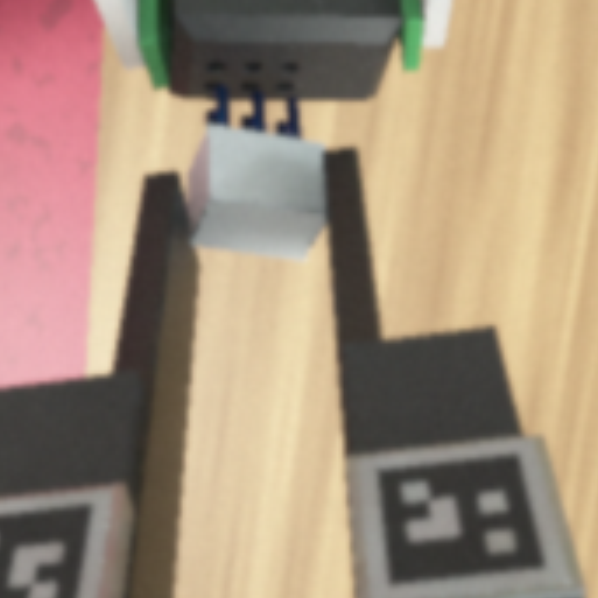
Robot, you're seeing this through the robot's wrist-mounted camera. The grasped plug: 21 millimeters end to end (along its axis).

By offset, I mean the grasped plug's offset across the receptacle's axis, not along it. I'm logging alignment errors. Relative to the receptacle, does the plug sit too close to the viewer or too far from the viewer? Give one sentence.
It sits too far from the viewer.
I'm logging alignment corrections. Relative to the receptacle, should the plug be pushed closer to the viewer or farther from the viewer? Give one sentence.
It should be pushed closer to the viewer.
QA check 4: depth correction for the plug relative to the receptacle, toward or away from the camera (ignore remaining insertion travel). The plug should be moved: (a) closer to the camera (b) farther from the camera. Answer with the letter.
a
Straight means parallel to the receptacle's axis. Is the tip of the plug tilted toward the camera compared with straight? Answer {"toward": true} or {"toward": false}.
{"toward": false}
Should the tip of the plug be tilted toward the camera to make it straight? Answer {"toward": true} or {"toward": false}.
{"toward": true}
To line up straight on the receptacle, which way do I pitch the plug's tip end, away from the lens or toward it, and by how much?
Toward the lens, 10°
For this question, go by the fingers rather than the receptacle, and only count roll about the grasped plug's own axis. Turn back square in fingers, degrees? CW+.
-26°
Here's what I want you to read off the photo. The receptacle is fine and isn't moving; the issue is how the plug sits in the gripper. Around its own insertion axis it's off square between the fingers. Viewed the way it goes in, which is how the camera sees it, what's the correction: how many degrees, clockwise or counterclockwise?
26 degrees counterclockwise
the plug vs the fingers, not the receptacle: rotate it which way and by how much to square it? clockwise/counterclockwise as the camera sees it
counterclockwise, 26°
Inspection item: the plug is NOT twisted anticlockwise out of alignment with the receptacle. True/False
True
